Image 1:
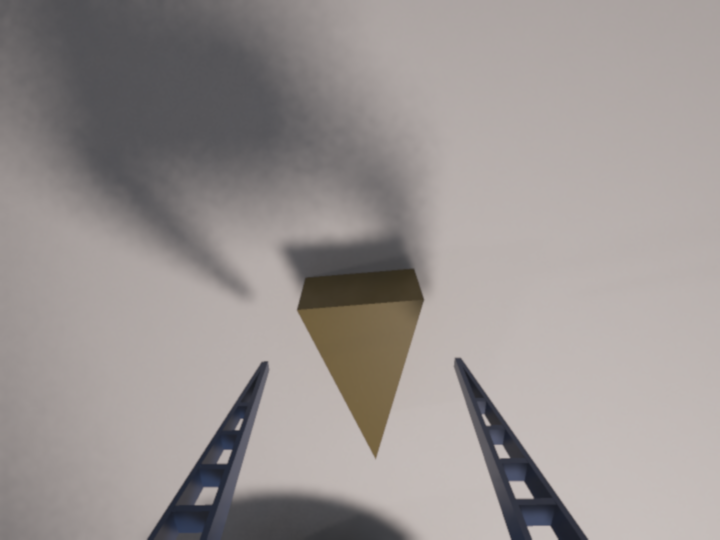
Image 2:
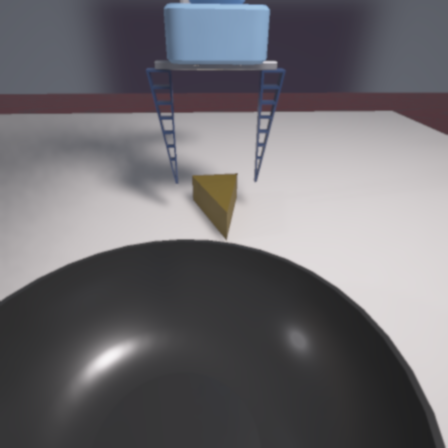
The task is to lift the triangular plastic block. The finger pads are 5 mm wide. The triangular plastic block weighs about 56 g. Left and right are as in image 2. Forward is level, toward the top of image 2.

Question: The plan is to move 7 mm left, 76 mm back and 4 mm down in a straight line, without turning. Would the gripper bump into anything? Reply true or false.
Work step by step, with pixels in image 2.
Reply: Path of the gripper's tip: [216, 182] to [206, 225]
Height above the table: 32 mm to 28 mm
Nothing is in the way.
Answer: false
